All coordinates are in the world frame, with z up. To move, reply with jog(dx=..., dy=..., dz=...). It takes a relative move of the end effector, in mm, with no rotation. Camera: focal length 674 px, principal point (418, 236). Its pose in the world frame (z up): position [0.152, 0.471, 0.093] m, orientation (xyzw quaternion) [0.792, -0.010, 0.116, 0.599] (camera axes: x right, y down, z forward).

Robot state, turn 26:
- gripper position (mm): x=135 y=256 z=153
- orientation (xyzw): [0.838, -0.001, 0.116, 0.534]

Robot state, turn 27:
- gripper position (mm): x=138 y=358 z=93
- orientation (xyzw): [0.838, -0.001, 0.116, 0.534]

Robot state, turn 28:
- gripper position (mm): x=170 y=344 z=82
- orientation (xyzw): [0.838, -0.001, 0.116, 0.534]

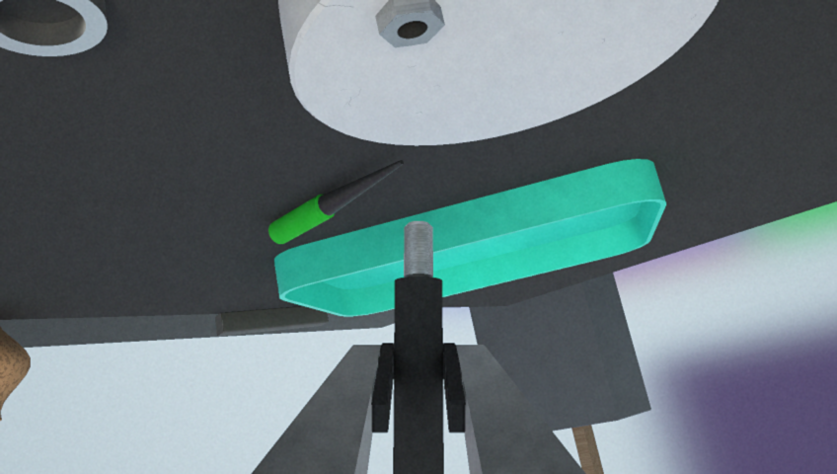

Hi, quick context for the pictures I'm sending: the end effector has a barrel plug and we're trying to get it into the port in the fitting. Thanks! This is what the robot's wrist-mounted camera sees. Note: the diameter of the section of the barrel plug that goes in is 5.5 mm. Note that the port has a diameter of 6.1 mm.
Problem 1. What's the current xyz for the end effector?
x=170 y=344 z=82

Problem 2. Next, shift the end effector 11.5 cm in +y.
jog(dx=0, dy=115, dz=0)

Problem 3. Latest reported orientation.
[0.838, -0.001, 0.116, 0.534]

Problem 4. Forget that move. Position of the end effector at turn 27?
x=138 y=358 z=93
